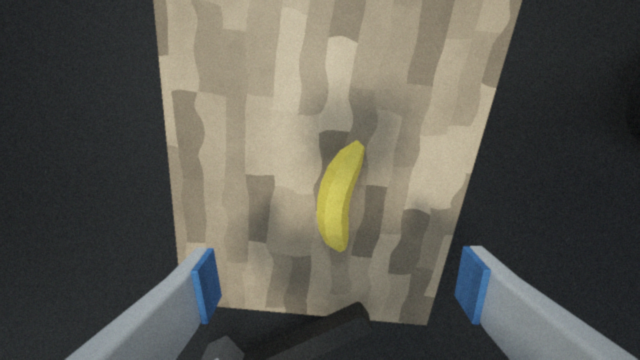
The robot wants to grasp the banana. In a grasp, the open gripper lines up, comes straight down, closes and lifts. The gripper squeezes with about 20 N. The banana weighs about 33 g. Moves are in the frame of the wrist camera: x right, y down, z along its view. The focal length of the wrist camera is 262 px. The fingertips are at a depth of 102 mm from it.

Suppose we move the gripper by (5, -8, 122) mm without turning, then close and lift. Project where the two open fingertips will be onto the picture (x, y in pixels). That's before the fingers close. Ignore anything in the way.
(279, 212) and (387, 211)

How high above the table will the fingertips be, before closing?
8 mm

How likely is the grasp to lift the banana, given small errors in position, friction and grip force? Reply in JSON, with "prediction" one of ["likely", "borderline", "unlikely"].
{"prediction": "likely"}
